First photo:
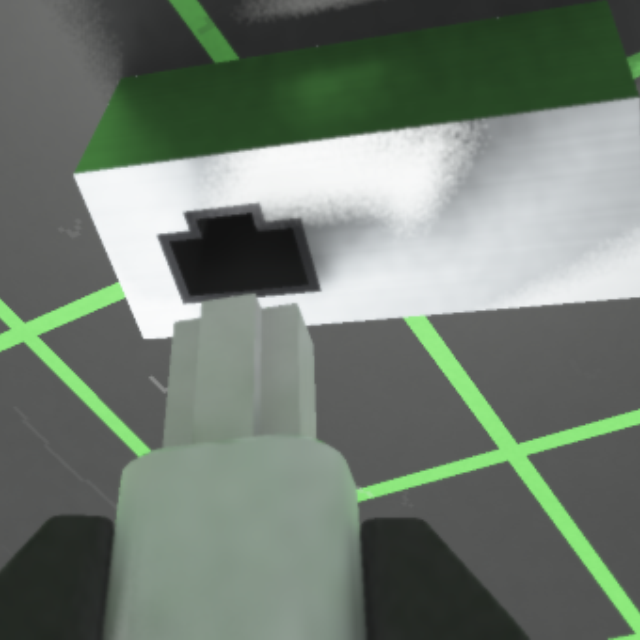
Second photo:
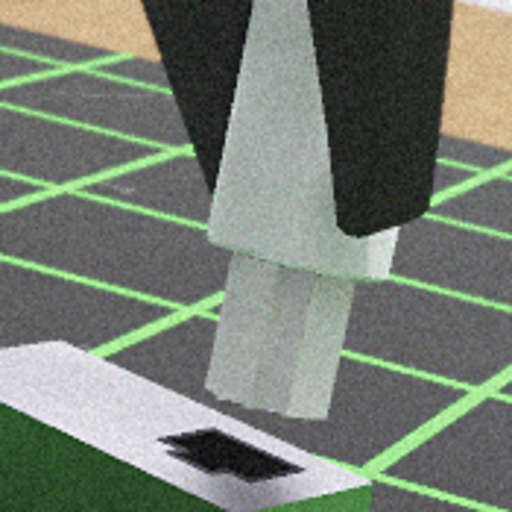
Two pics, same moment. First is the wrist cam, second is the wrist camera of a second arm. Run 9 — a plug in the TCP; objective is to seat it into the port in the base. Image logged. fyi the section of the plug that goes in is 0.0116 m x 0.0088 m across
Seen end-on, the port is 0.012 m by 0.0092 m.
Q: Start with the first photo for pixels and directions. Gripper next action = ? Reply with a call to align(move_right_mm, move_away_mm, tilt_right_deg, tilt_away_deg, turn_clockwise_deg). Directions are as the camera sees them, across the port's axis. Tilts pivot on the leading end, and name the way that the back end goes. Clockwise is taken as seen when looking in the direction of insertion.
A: align(-1.9, -3.9, -8, -8, 0)
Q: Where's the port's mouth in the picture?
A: [239, 262]
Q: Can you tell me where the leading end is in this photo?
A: [244, 331]
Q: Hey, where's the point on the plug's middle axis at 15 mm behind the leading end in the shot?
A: [240, 480]
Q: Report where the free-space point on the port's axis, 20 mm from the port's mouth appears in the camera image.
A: [200, 429]
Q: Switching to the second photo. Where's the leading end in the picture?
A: [264, 405]
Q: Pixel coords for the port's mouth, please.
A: [231, 454]
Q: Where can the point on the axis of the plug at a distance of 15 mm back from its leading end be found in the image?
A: [295, 262]
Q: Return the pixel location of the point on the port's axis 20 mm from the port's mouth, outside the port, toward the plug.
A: [258, 267]
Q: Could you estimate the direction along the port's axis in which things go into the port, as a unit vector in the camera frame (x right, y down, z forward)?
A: [-0.17, 0.89, 0.43]
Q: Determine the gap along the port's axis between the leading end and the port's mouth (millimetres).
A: 5
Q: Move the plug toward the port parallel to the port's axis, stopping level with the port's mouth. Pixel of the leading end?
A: [258, 448]
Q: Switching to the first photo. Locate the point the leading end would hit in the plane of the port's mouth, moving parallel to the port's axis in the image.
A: [251, 296]
